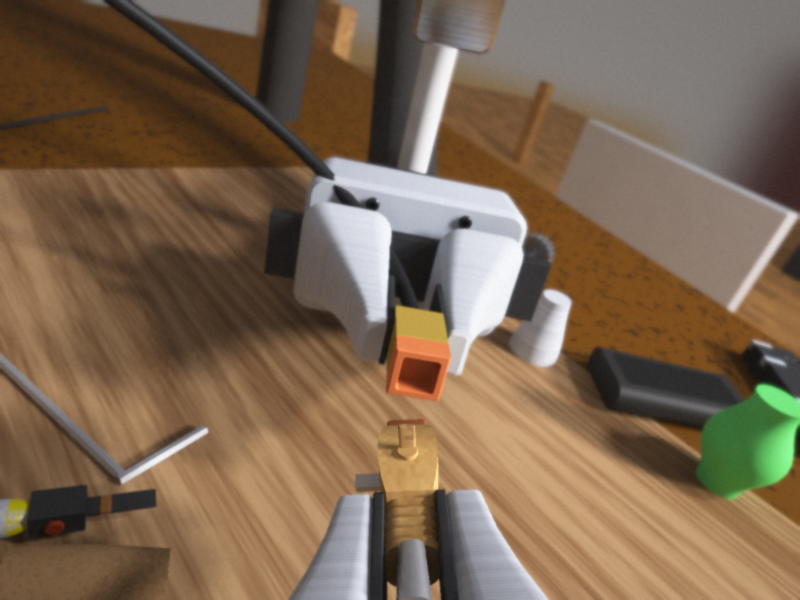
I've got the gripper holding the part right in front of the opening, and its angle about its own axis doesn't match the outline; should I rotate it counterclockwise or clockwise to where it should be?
Rotate it 14° clockwise.
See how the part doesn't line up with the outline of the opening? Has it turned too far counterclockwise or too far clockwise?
counterclockwise
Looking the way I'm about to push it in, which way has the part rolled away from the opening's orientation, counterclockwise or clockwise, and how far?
Counterclockwise, 14°.
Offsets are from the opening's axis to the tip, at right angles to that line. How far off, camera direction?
4.5 mm too far from the camera.
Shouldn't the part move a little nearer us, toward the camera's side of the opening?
Yes
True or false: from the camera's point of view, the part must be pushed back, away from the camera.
False
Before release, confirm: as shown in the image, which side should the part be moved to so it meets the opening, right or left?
Right
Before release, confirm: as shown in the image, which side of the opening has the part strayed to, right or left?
Left
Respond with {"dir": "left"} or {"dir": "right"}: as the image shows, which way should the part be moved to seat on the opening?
{"dir": "right"}
